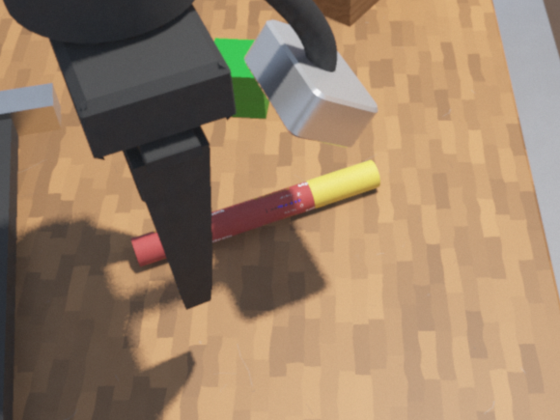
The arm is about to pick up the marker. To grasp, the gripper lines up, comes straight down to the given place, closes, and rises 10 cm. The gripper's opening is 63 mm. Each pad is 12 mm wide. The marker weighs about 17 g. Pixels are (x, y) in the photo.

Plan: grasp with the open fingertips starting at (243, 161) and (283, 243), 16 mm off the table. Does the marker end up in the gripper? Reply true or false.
false
